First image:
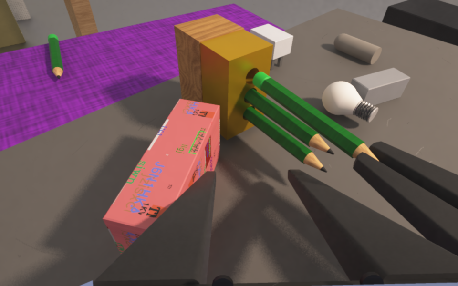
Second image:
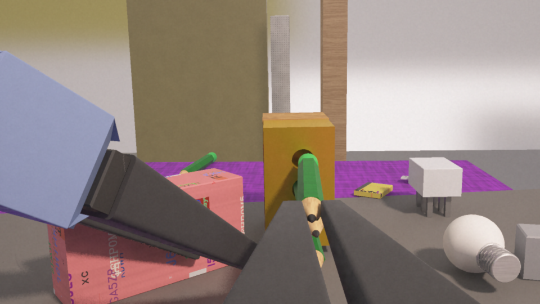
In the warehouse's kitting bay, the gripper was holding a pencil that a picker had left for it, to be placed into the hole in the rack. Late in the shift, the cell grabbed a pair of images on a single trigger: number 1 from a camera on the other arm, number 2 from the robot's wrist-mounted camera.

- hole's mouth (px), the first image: (252, 76)
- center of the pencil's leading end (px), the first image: (257, 78)
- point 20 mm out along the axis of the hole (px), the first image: (273, 89)
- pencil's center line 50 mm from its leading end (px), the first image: (311, 116)
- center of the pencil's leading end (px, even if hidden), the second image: (307, 162)
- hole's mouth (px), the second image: (303, 160)
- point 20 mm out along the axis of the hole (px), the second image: (306, 168)
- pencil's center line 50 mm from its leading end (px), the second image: (309, 186)
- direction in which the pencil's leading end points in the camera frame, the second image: [0.06, -0.18, 0.98]
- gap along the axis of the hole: 3.0 mm
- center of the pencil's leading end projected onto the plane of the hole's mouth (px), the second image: (307, 161)
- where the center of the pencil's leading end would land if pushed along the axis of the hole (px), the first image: (254, 76)
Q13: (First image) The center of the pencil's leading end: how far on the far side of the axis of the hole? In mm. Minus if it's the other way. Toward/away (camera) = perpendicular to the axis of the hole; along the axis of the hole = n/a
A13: +2.1
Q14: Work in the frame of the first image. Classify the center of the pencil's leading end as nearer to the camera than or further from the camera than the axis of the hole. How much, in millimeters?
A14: further, 2.1 mm
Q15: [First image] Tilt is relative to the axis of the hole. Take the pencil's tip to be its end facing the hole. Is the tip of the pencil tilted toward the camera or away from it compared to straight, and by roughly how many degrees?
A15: Away from the camera, 3°
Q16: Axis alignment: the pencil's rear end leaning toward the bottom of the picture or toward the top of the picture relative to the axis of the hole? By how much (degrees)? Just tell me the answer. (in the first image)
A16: down, 2°
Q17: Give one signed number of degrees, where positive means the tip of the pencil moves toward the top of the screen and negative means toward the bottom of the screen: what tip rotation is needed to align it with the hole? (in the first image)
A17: -2
